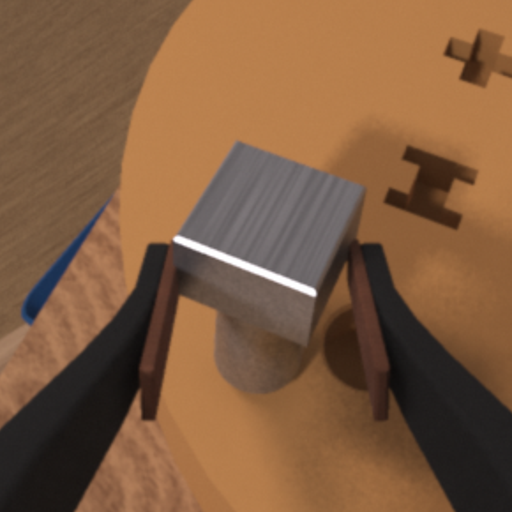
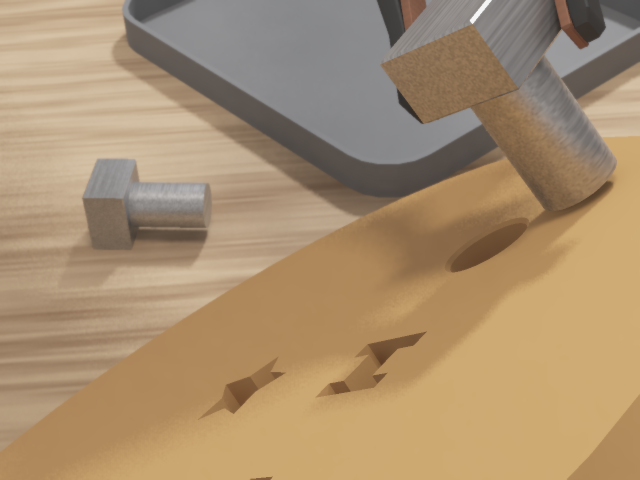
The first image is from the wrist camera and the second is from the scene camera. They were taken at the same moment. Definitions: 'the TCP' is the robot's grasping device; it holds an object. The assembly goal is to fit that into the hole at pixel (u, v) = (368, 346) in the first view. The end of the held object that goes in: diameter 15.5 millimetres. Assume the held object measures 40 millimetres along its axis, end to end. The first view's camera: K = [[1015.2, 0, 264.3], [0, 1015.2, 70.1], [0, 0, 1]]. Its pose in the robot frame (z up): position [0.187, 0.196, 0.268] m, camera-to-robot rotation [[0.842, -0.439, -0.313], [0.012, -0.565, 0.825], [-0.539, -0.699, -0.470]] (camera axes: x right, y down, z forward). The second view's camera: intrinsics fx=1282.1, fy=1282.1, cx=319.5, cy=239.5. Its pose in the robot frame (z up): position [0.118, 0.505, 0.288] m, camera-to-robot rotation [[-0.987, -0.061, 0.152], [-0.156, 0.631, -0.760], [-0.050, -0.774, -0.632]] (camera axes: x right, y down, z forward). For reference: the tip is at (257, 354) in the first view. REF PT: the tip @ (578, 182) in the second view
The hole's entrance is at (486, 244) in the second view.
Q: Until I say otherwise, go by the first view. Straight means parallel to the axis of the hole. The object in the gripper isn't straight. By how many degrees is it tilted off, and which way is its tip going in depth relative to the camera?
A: 8°, tip toward the camera
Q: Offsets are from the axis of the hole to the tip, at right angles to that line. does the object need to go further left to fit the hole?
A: no
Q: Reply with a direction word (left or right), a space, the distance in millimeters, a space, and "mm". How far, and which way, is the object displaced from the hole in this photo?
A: left 19.4 mm
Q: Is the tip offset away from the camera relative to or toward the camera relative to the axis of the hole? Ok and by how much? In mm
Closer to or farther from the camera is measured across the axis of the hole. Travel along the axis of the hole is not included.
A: Toward, 6.2 mm
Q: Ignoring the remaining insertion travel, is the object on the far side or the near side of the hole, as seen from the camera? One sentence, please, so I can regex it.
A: It is on the near side.
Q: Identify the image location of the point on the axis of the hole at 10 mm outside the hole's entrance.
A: (374, 321)
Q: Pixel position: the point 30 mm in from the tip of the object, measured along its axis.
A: (269, 249)
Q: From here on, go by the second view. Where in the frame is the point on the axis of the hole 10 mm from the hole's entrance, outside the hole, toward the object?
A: (459, 199)
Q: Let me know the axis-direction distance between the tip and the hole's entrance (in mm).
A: 2.5 mm
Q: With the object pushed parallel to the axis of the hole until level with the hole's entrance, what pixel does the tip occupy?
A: (585, 193)
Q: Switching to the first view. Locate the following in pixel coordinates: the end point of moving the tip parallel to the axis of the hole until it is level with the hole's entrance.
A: (257, 359)
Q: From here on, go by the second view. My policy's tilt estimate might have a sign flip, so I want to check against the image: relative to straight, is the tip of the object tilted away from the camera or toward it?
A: The tip is tilted away from the camera.
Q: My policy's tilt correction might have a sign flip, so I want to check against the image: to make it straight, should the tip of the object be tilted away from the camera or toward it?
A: The tip should be tilted toward the camera.
